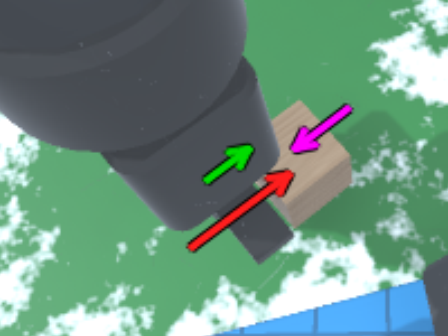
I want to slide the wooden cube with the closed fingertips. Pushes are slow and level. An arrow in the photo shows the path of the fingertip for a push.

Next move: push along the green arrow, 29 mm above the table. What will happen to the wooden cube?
It slides, and turns clockwise by about 10° (seen from above).
